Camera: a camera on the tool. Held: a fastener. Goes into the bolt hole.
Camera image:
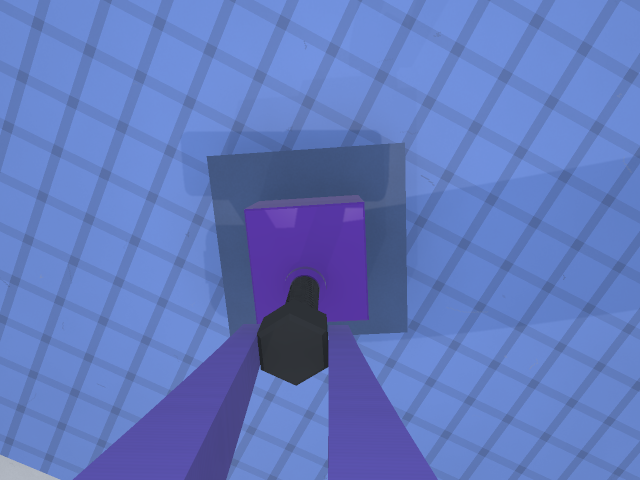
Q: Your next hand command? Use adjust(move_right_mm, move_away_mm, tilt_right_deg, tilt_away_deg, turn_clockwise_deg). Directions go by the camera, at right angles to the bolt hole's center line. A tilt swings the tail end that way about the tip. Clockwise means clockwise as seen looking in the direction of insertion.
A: adjust(0.0, 0.0, 0, 0, 0)
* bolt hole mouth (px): [304, 289]
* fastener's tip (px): [304, 289]
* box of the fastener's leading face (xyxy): [290, 275, 319, 302]
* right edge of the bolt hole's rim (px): [319, 292]
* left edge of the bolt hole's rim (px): [289, 286]
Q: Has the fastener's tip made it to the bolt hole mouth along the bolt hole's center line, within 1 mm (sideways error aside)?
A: yes
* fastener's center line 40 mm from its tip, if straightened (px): [292, 352]
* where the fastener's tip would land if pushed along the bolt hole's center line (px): [304, 289]
